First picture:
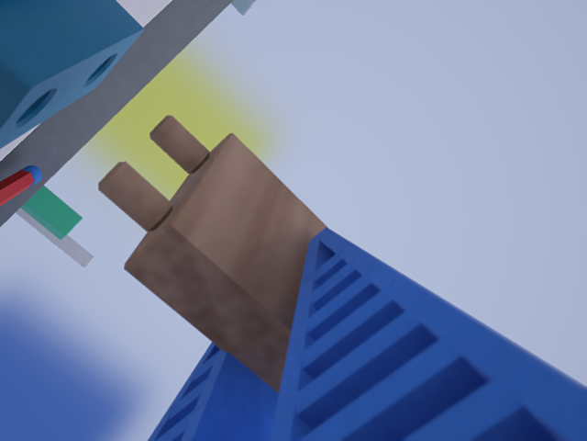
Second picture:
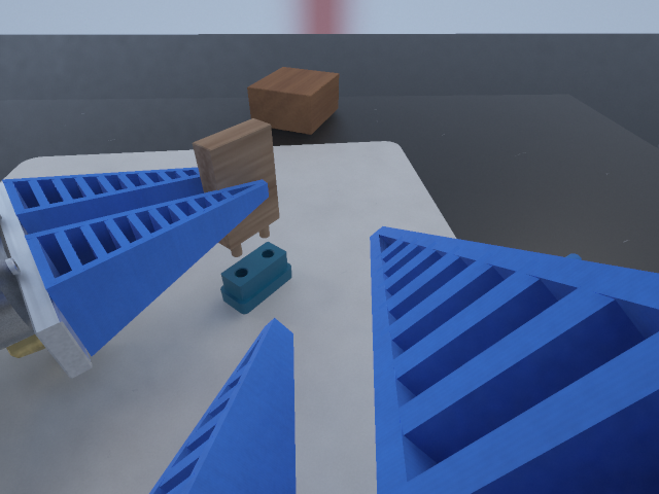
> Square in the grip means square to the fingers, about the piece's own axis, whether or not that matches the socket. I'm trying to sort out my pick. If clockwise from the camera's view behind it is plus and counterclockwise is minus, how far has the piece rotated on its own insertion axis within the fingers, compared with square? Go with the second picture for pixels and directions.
-11°
